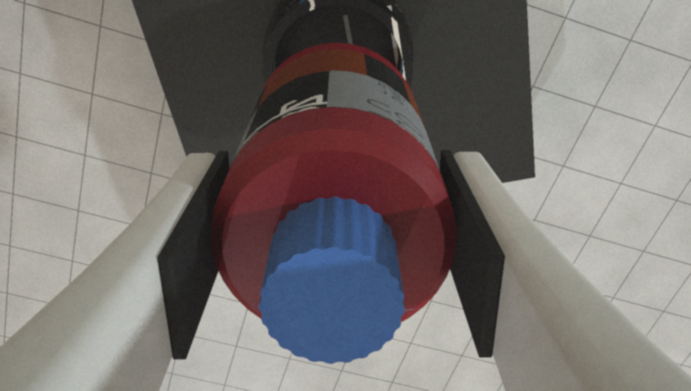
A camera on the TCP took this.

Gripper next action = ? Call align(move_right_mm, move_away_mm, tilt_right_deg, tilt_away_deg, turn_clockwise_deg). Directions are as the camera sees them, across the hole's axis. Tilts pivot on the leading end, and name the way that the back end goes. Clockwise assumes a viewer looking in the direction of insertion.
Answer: align(0.0, 0.0, 0, 0, 0)

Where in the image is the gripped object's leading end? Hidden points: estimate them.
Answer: (337, 120)

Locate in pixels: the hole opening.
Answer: (337, 72)

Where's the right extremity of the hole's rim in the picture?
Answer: (402, 74)

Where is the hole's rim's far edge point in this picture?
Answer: (336, 133)

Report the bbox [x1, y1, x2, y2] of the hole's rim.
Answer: [273, 5, 403, 133]

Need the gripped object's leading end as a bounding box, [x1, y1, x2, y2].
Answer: [268, 50, 406, 182]

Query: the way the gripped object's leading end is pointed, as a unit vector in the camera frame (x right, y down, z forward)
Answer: [0.00, -0.46, 0.89]

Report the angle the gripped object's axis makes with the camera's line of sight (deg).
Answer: 20°

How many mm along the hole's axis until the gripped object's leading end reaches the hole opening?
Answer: 38.0 mm

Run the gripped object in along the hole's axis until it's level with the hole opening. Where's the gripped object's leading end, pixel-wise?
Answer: (337, 72)

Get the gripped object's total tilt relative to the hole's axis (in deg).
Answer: 0°
